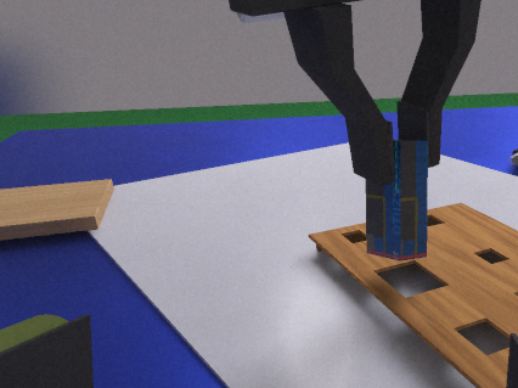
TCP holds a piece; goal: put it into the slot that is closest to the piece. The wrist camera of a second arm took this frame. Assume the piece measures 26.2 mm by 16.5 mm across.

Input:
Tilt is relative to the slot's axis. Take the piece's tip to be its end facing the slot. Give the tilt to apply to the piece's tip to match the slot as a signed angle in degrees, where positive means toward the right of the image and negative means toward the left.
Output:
+2°

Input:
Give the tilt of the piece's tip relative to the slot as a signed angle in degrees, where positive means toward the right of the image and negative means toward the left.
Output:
-2°

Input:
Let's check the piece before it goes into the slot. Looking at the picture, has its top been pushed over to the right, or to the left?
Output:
Right

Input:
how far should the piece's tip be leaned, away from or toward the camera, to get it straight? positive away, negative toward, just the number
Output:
+13°

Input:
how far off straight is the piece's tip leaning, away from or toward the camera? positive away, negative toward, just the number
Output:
-13°

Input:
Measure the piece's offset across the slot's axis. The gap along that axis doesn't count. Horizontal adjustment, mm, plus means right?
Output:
7 mm
